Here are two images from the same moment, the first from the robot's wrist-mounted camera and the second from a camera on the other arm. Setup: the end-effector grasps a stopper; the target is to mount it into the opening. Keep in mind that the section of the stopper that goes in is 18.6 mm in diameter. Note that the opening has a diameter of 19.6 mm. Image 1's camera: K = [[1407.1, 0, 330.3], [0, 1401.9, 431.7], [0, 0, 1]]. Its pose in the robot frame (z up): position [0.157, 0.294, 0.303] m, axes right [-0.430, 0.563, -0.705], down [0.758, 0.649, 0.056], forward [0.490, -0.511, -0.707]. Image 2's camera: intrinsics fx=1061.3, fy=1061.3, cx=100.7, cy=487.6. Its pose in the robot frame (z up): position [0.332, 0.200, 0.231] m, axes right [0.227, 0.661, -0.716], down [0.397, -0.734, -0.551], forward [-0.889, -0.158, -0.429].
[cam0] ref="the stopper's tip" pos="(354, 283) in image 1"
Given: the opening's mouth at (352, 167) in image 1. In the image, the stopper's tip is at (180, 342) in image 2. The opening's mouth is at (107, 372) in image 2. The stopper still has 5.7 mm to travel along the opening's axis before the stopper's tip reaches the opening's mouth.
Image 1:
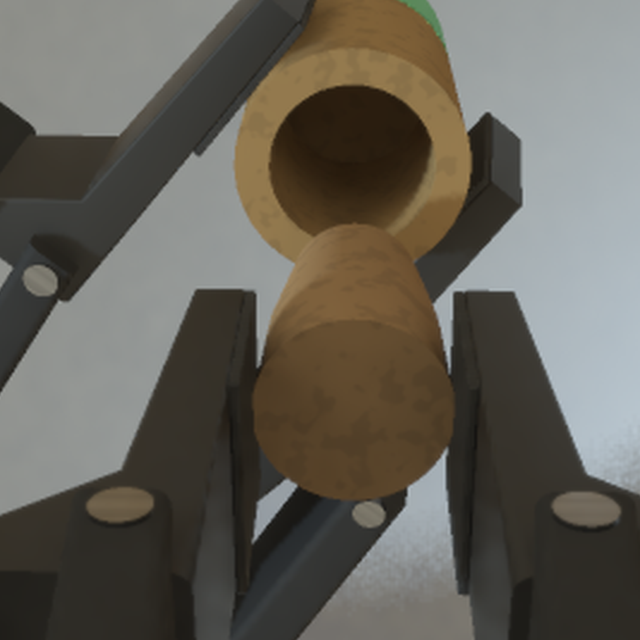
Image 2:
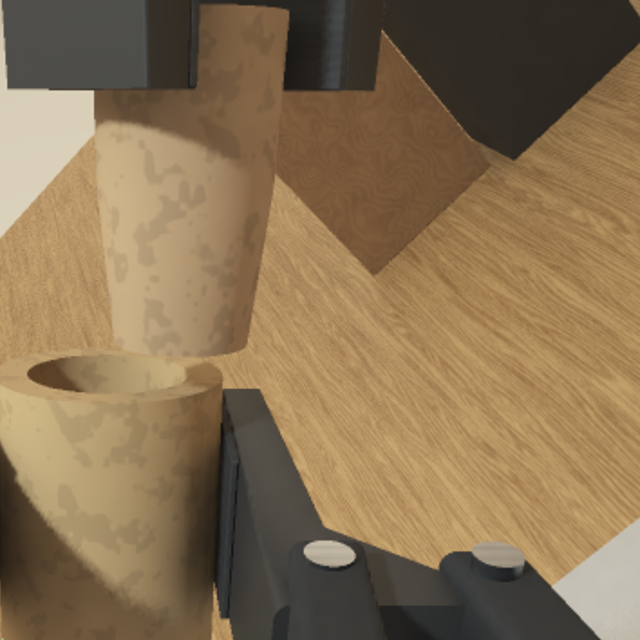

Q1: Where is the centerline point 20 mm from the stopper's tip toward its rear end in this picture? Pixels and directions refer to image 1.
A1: (354, 354)
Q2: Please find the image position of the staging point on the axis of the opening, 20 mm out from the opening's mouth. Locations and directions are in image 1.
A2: (351, 225)
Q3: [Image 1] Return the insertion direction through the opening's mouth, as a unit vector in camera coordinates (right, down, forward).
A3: [0.02, -0.47, 0.88]
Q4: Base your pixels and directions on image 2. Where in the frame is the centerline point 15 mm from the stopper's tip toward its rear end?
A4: (184, 202)
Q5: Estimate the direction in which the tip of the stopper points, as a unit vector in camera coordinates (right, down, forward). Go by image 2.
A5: [0.00, 0.94, 0.34]
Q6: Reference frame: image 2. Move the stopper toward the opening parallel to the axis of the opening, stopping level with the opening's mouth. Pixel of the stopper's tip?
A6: (178, 392)
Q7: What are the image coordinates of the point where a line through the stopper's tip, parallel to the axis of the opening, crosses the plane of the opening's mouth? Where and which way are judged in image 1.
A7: (354, 265)
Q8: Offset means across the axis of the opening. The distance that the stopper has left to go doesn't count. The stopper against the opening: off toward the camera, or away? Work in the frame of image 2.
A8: toward the camera
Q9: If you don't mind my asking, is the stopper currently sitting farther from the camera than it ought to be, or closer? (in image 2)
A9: closer
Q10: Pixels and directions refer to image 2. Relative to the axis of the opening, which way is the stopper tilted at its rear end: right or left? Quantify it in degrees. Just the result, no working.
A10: 0°
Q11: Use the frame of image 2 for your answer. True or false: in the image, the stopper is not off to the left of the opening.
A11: True
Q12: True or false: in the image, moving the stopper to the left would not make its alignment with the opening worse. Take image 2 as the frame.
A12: True
